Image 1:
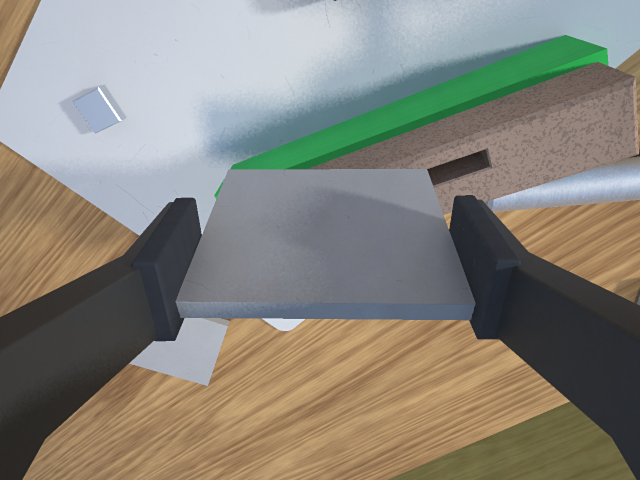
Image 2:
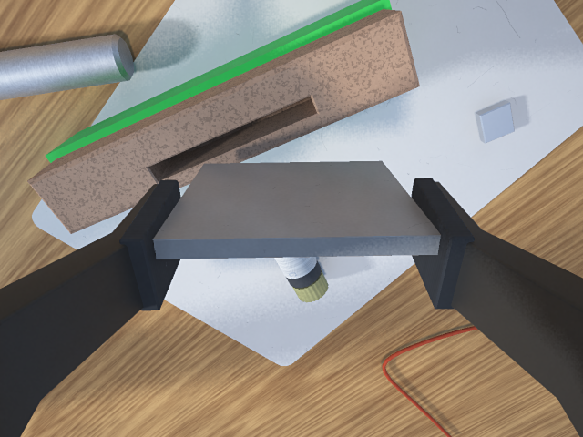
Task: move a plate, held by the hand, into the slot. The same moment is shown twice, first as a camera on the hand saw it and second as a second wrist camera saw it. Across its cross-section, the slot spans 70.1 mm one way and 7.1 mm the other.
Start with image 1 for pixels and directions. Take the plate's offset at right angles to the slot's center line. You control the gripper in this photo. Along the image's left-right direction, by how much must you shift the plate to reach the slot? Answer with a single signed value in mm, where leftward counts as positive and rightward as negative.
-23.1 mm

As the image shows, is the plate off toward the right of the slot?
No

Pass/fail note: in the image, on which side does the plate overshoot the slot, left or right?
Left

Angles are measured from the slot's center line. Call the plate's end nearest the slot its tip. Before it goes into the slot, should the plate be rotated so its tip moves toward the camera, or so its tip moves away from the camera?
It should be rotated so its tip moves away from the camera.

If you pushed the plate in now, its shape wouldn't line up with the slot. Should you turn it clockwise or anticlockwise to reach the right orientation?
Turn it anticlockwise.

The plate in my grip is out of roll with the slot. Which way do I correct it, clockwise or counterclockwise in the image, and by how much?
Counterclockwise, by 22.2°.

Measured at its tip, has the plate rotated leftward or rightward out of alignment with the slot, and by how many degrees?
Leftward, 2.0°

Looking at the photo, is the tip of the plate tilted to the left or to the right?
To the left.

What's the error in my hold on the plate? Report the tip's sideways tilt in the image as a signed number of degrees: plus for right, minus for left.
-2.0°

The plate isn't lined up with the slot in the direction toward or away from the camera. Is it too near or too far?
Too near
